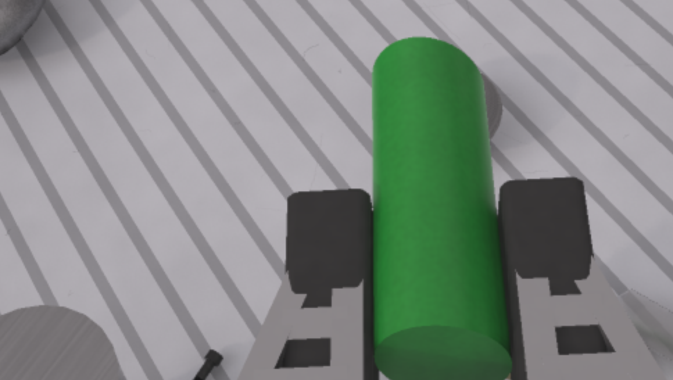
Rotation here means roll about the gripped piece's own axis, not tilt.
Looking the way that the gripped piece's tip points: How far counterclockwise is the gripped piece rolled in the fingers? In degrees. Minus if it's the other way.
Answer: +17

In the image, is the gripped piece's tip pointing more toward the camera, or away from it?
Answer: away

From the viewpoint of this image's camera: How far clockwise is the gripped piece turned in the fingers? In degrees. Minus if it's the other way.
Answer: -17
